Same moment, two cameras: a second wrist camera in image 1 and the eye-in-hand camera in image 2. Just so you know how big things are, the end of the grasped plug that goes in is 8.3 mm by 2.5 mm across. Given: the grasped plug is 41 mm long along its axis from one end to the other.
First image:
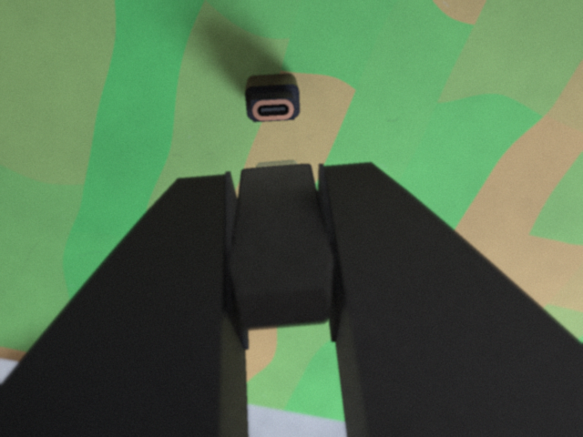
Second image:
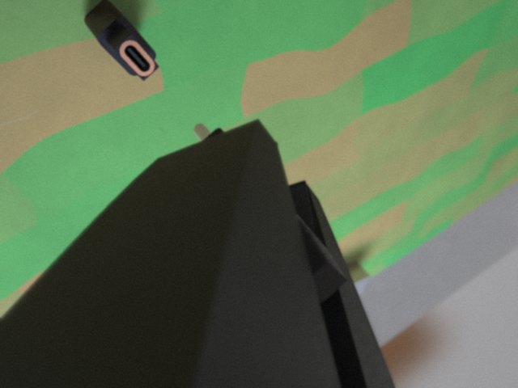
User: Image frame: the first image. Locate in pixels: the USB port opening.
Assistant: [273, 110]
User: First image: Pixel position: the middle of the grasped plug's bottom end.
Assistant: [276, 166]
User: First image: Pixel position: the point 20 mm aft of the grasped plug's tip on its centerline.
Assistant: [279, 218]
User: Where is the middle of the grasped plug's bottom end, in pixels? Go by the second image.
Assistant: [206, 136]
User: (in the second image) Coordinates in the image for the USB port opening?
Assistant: [137, 58]
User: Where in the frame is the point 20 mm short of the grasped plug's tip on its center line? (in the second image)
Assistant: [253, 195]
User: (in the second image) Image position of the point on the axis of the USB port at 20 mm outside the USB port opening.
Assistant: [164, 90]
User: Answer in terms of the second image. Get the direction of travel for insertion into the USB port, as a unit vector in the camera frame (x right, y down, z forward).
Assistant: [-0.52, -0.60, 0.61]
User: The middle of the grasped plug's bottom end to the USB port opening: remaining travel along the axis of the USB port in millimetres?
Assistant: 42.7 mm
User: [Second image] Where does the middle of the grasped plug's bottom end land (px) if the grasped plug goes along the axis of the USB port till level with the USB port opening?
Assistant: [139, 57]
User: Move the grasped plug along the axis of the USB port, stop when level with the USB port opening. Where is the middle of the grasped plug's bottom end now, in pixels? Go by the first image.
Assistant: [272, 107]
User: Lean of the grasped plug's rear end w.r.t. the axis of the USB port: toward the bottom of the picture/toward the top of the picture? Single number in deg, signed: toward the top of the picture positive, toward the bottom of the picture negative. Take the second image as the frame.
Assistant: -0.5
